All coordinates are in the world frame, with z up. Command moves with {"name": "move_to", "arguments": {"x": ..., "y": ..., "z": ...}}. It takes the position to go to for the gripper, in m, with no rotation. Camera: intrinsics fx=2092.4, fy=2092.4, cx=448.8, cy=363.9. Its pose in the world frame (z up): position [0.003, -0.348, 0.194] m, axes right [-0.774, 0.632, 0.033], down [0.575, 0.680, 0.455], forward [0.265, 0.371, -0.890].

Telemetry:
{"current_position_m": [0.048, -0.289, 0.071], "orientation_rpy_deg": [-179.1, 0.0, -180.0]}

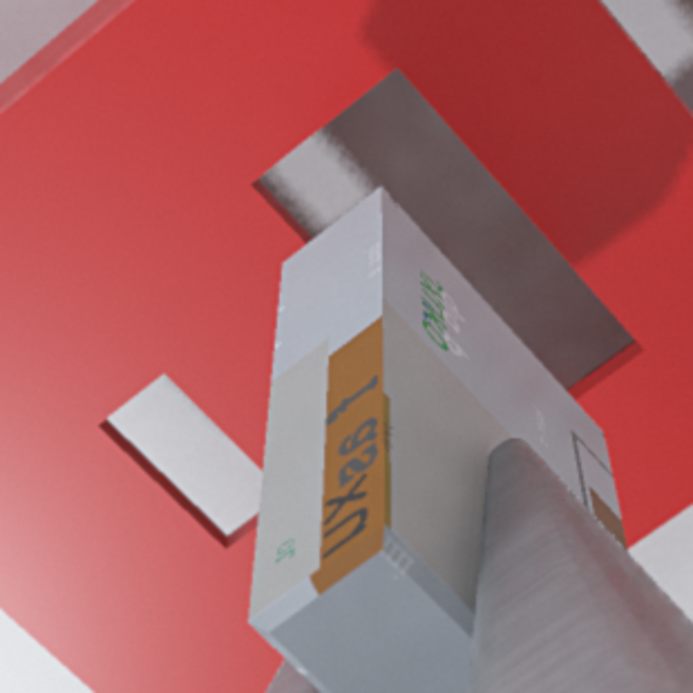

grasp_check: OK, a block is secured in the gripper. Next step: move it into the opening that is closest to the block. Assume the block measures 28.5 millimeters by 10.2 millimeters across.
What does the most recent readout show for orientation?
[-179.1, 0.0, -180.0]
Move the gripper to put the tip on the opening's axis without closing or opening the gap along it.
{"name": "move_to", "arguments": {"x": 0.047, "y": -0.288, "z": 0.071}}
